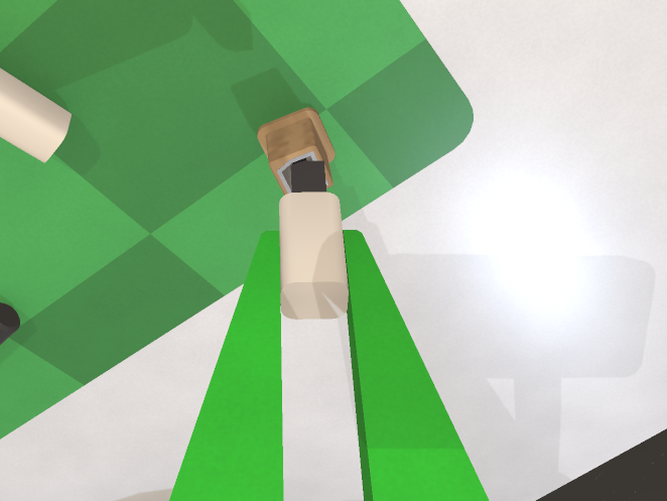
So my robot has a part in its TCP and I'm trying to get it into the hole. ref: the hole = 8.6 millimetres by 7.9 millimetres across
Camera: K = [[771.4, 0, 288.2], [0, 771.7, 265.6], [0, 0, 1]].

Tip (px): (307, 174)
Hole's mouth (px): (301, 175)
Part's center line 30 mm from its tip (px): (312, 269)
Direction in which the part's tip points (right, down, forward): [-0.02, -0.70, 0.71]
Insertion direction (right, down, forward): [-0.08, -0.66, 0.75]
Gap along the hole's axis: 10 mm
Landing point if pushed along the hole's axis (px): (302, 150)
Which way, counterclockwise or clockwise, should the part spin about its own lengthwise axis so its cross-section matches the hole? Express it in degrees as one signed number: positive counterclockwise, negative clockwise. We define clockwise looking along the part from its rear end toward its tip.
22
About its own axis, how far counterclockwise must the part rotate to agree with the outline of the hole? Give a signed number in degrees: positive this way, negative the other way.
22
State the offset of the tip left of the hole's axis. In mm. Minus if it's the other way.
-1
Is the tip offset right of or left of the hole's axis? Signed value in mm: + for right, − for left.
1
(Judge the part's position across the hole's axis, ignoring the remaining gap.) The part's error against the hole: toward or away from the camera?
Toward
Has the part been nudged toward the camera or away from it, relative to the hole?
Toward it
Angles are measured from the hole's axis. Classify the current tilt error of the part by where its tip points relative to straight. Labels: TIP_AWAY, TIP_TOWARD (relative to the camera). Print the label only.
TIP_TOWARD
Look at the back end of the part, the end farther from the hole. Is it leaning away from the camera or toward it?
Away
